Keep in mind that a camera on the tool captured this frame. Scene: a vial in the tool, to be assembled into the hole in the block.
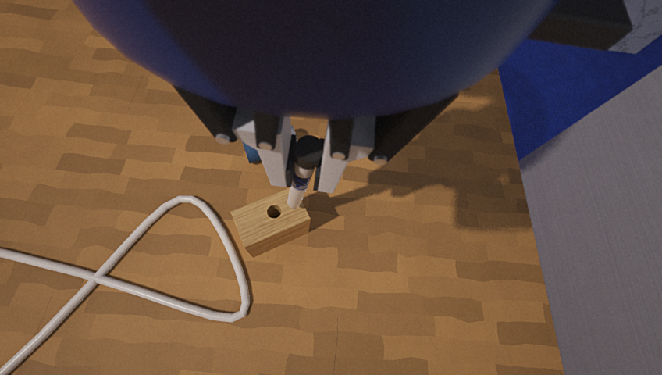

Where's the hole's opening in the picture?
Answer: (274, 211)

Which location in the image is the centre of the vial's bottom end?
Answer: (294, 202)

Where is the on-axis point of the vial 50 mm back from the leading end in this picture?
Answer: (299, 182)

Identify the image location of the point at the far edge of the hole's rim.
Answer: (273, 204)

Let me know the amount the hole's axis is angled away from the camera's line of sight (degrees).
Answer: 18°

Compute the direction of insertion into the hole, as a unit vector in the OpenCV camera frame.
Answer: [-0.09, 0.39, 0.92]

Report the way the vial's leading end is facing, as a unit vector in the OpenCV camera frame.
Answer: [-0.17, 0.29, 0.94]

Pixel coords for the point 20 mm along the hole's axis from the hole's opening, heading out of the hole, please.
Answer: (272, 202)

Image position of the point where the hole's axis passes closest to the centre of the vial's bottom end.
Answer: (273, 207)

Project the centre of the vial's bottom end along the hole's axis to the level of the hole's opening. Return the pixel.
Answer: (294, 206)

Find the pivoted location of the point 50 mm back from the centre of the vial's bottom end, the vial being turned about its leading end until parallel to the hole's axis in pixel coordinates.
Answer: (293, 173)

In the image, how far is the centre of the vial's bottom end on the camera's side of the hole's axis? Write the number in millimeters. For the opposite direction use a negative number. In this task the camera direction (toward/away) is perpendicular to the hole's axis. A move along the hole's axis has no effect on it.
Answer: -1.7

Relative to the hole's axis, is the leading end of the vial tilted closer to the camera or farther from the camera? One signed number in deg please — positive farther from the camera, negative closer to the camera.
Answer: 7

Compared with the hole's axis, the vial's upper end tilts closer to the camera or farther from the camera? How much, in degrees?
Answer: closer, 7°

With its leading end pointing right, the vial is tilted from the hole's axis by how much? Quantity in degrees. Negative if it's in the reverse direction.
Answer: -4

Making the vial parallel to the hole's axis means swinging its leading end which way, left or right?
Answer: right

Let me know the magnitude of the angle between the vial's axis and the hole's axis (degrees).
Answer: 8°
